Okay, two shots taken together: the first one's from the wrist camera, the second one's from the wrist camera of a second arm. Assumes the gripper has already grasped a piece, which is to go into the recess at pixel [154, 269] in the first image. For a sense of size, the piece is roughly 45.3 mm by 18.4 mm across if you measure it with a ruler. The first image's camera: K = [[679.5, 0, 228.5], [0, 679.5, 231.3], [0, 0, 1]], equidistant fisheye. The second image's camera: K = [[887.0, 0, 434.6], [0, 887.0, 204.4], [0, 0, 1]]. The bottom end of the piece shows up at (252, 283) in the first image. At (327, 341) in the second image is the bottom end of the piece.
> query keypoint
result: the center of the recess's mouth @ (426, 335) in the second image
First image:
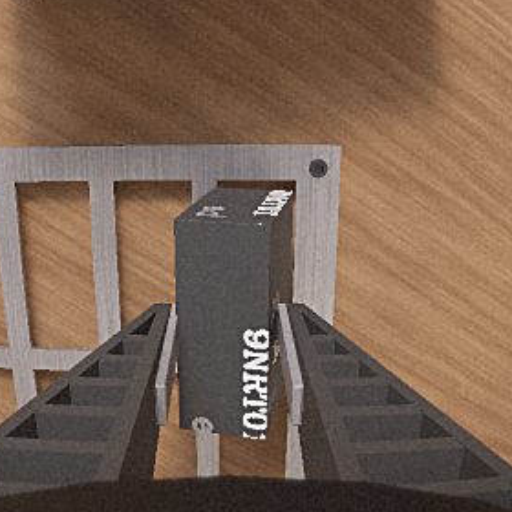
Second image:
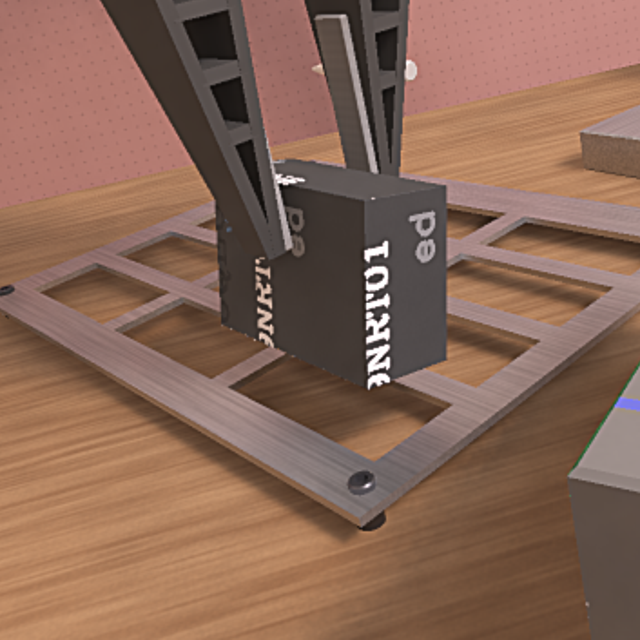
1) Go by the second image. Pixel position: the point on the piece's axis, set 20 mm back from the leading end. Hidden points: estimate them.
(324, 238)
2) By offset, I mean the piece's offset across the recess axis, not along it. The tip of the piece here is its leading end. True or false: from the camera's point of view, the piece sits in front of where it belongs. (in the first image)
True
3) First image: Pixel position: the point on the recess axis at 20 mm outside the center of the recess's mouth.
(145, 298)
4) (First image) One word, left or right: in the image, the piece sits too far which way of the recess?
right
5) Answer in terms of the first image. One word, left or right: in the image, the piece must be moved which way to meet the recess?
left
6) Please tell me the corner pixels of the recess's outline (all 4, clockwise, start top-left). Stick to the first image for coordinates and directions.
(113, 180), (191, 180), (194, 352), (122, 351)
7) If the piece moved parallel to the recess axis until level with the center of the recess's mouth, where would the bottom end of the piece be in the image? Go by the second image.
(340, 393)
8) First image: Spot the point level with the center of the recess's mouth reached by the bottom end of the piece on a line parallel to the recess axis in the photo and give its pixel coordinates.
(250, 267)
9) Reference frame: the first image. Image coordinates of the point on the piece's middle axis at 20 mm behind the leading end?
(234, 313)
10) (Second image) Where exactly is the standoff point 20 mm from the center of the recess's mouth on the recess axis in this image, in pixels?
(409, 249)
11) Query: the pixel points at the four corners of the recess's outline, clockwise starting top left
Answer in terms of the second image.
(323, 331), (387, 295), (541, 340), (476, 387)
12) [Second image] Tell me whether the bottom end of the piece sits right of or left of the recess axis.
Left
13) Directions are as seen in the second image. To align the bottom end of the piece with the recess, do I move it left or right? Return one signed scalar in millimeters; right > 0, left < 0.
19.3
